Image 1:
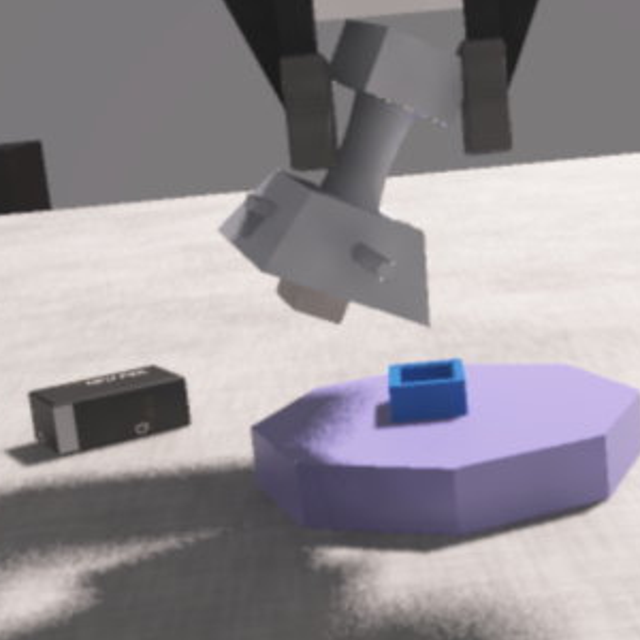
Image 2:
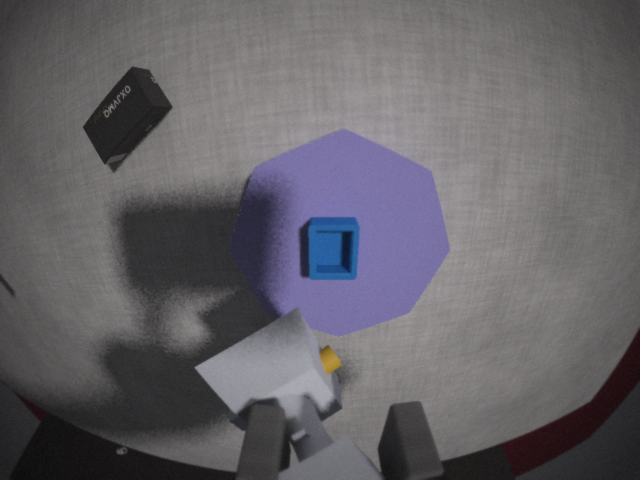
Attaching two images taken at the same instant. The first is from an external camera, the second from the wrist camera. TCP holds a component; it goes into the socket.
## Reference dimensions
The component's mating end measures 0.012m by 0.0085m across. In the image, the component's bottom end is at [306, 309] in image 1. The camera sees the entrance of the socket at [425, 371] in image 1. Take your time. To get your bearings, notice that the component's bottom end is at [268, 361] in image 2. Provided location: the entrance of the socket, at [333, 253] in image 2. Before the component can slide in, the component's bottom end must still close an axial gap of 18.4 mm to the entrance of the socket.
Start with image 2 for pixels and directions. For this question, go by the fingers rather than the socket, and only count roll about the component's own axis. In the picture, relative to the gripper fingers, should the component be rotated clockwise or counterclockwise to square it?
It should be rotated clockwise.

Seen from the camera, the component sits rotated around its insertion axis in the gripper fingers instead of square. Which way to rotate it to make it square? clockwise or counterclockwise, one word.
clockwise

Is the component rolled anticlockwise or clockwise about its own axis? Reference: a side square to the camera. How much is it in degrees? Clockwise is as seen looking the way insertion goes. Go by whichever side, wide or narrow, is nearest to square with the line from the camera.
9.4 degrees anticlockwise

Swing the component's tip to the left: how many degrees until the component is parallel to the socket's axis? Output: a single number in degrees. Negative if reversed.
-26.0

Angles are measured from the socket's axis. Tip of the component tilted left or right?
Left

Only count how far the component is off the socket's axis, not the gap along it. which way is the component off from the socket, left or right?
left

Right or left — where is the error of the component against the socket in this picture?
Left

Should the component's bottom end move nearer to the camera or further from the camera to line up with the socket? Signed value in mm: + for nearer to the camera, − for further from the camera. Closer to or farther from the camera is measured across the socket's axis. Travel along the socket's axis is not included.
26.7

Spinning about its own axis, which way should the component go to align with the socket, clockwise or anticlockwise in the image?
It should go clockwise.

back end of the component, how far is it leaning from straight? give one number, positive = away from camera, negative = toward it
-6.6°
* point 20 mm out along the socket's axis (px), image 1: [415, 266]
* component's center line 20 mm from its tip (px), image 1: [350, 195]
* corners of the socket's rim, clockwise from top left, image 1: [399, 366], [450, 361], [453, 378], [399, 383]
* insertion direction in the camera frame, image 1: [0.09, 0.98, 0.20]
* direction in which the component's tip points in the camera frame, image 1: [-0.37, 0.92, 0.11]
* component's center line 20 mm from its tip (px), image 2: [296, 414]
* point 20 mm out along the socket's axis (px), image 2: [337, 294]
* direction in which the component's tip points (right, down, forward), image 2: [-0.45, -0.31, 0.84]
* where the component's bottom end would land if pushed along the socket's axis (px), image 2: [276, 320]
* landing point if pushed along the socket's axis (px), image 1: [319, 417]
